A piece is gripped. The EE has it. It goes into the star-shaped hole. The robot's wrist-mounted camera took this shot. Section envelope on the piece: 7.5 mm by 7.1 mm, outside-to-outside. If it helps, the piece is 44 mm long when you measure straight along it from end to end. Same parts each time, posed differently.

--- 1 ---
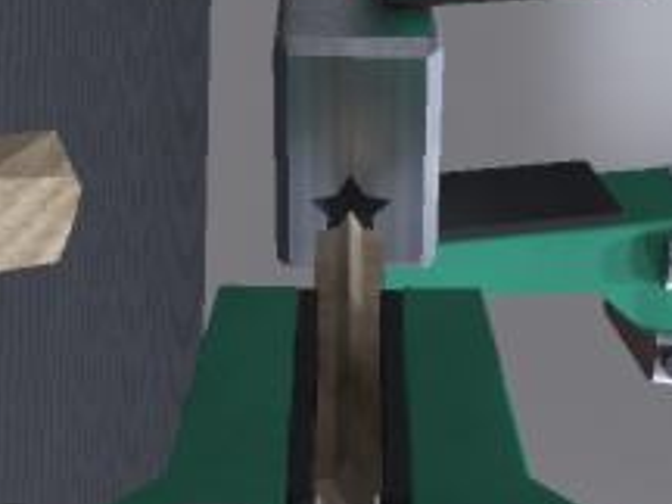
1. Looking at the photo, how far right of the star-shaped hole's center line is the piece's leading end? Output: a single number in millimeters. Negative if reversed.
0
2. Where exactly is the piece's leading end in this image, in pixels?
(349, 241)
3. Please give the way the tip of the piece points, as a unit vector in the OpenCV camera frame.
[0.03, -0.46, 0.89]
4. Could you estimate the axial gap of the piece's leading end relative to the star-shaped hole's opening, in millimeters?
7 mm

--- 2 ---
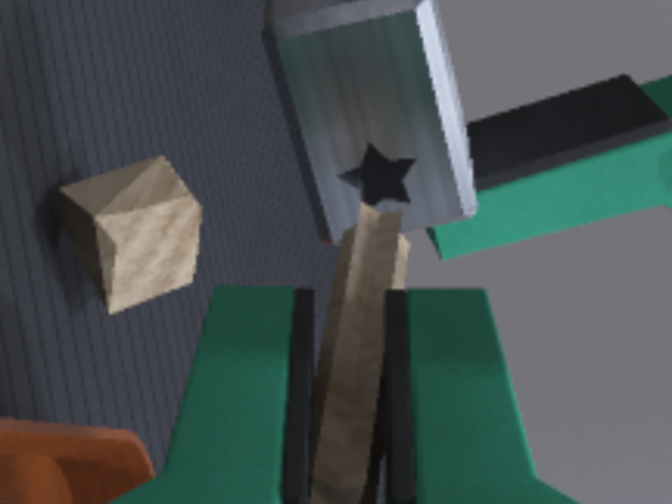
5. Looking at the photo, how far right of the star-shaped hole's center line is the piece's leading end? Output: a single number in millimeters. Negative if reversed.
0
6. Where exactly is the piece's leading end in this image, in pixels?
(377, 229)
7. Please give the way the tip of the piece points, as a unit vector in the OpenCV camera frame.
[0.13, -0.52, 0.84]
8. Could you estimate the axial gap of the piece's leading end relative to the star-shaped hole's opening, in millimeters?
7 mm

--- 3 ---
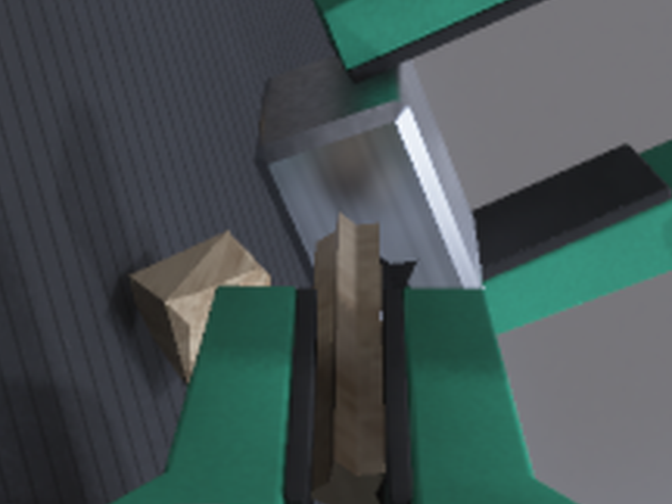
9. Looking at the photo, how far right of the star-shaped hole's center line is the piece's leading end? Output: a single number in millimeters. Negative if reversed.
-4
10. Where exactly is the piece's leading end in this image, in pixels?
(350, 241)
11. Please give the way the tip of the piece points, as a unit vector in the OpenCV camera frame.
[0.03, -0.46, 0.89]
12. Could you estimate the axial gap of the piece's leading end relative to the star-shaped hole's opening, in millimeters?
6 mm

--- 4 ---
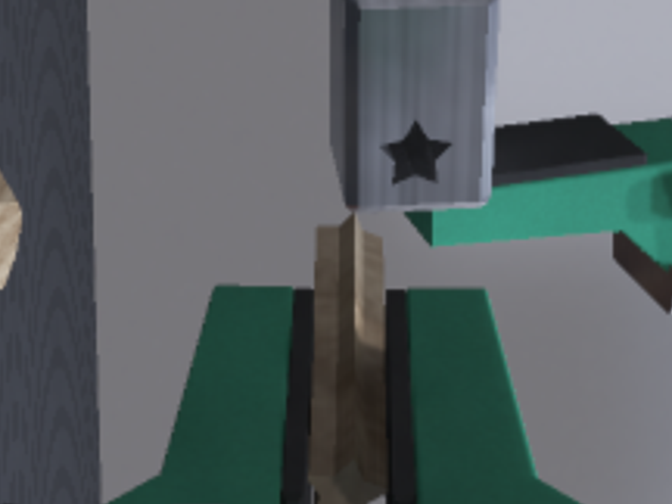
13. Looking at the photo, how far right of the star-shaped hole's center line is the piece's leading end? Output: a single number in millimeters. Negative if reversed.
-10
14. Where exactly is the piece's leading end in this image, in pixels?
(347, 241)
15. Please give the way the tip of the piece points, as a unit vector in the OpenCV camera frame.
[0.03, -0.46, 0.89]
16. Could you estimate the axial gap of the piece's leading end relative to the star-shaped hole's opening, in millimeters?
22 mm

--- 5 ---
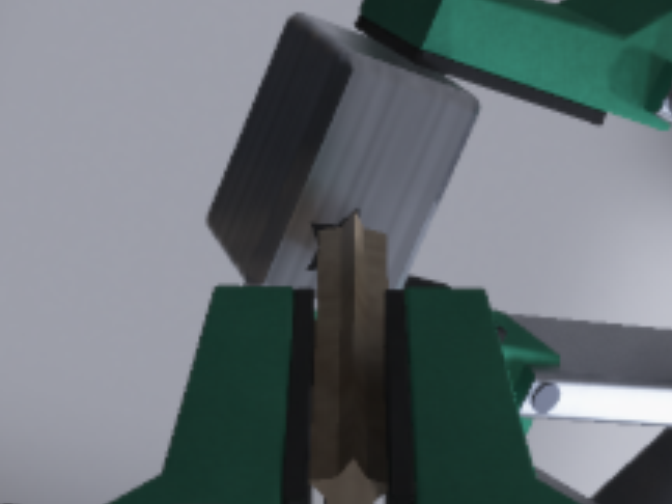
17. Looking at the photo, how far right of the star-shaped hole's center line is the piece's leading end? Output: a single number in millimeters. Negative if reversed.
1
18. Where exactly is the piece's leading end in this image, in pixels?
(352, 241)
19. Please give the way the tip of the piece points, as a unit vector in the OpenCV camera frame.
[0.03, -0.46, 0.89]
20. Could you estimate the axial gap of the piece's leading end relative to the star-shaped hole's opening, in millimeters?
2 mm

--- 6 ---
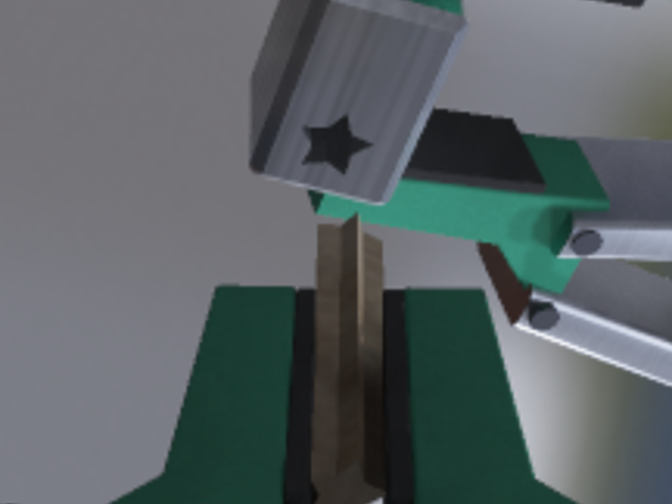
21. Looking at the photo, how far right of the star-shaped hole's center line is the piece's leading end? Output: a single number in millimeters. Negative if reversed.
1
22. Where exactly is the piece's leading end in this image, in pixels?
(347, 241)
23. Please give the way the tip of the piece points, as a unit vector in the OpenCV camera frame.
[0.03, -0.46, 0.89]
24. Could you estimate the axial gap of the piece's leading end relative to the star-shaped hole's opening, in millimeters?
20 mm

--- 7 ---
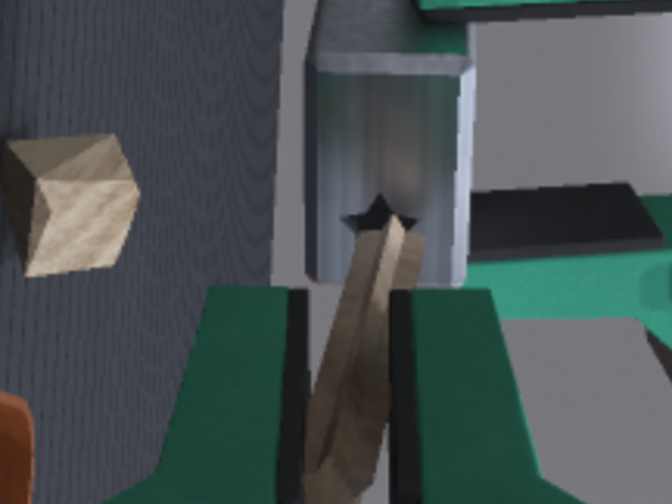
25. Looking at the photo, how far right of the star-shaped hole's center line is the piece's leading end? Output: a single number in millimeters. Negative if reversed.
2
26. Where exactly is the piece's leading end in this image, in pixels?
(393, 244)
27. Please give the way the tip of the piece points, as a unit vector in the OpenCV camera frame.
[0.18, -0.45, 0.88]
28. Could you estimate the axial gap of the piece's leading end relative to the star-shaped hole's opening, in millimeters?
4 mm
